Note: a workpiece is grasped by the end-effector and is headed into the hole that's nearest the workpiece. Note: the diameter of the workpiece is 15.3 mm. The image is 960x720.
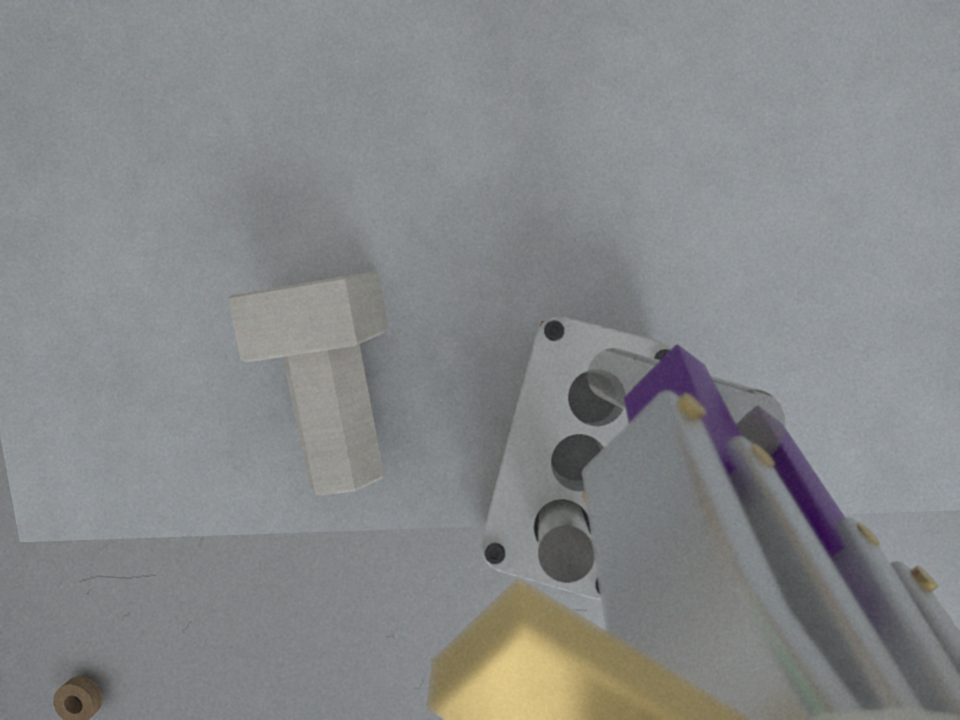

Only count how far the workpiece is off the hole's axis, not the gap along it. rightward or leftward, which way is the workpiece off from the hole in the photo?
rightward
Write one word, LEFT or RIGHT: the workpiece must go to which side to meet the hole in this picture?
LEFT
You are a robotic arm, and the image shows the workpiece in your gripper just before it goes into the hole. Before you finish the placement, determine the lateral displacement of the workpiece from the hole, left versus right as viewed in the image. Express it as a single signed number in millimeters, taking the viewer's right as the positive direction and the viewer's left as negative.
+2.5 mm
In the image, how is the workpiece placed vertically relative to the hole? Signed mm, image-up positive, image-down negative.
+7.1 mm
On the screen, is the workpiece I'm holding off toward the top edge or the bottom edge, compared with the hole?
top
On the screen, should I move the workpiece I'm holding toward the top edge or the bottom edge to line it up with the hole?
bottom
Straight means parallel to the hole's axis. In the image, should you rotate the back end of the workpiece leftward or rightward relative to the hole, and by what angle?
Leftward, 16.8°
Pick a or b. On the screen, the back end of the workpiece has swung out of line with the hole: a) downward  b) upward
a
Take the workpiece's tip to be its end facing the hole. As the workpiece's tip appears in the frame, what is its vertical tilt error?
Tip tilted up
